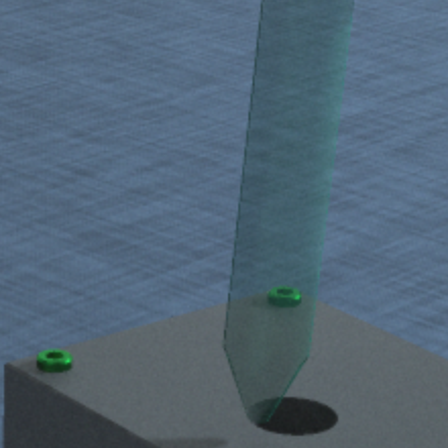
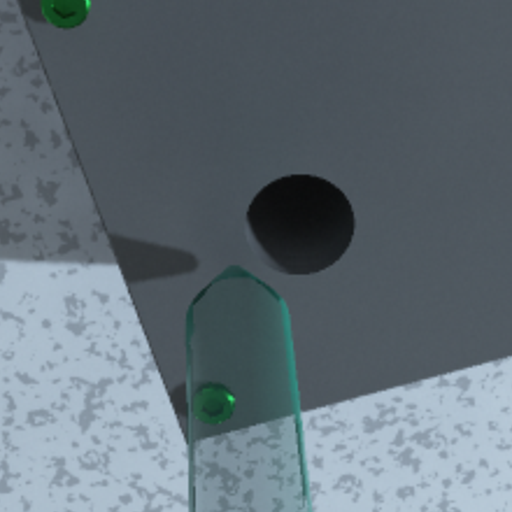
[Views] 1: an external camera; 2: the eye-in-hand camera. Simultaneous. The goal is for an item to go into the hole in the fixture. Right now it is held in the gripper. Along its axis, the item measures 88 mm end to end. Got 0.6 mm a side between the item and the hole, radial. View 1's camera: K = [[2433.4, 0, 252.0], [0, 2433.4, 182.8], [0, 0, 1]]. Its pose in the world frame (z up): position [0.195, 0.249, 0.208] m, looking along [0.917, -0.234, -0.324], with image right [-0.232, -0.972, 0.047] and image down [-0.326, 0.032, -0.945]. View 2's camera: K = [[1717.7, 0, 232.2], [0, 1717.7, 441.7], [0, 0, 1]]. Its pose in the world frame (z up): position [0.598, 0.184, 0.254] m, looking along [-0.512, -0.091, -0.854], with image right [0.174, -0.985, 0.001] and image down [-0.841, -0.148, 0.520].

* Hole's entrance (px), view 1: (292, 416)
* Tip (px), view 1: (258, 418)
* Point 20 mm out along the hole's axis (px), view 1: (299, 290)
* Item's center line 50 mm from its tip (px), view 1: (296, 94)
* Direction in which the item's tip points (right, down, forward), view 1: [-0.11, 0.92, 0.37]
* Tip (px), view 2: (234, 275)
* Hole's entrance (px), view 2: (299, 225)
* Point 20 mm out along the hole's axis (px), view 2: (305, 297)
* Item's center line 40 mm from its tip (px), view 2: (247, 466)
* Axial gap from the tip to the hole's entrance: 3.1 mm
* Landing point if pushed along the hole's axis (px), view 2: (234, 265)
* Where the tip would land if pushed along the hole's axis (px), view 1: (256, 437)
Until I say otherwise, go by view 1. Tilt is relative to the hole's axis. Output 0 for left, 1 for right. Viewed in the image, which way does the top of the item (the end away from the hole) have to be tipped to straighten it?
0
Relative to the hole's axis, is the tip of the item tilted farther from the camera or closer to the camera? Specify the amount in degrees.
Farther, 3°
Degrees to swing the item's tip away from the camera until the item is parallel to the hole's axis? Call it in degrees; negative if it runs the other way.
-3
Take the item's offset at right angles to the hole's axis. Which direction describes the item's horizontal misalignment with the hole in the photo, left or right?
Left
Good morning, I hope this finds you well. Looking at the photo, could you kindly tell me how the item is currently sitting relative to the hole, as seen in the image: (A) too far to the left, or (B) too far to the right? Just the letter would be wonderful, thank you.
A
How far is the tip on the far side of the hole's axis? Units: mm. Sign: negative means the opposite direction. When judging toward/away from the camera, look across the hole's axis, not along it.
-8.3
